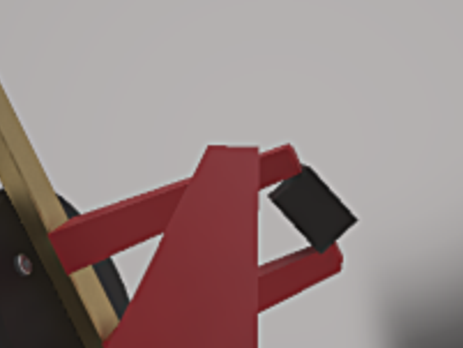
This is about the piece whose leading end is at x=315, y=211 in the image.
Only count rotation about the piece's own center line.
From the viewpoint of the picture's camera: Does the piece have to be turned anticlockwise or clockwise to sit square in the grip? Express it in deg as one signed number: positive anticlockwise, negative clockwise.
-18
